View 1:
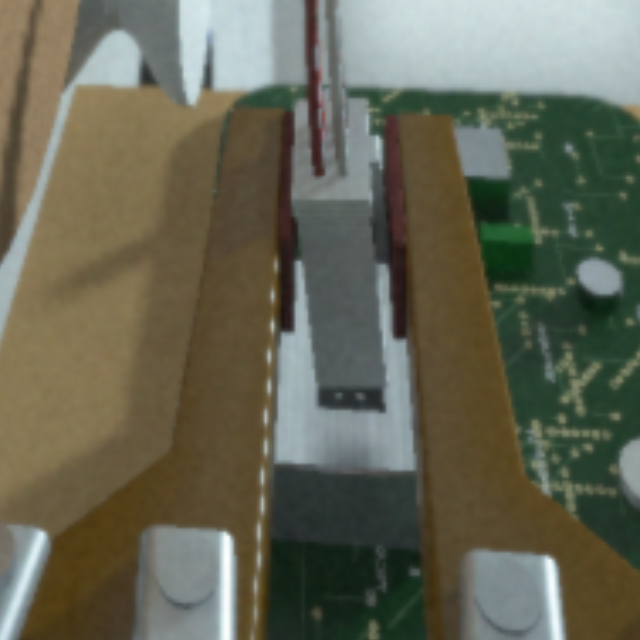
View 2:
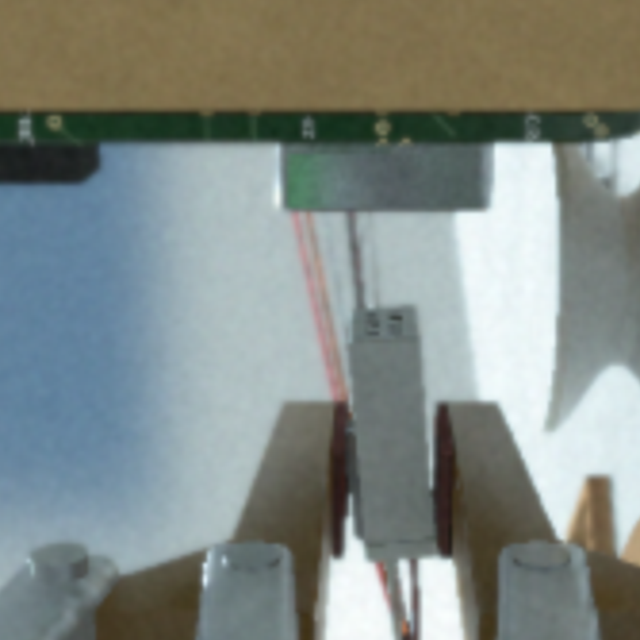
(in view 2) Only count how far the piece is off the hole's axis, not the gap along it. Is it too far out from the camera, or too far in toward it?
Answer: Too far in toward the camera, 8.1 mm.
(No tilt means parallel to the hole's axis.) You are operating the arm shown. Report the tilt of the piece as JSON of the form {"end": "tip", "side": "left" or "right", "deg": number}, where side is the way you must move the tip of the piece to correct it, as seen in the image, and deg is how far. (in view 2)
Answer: {"end": "tip", "side": "right", "deg": 4.5}
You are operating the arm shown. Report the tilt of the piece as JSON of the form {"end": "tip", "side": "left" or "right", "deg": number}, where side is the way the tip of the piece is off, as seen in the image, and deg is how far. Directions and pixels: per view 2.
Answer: {"end": "tip", "side": "left", "deg": 4.5}
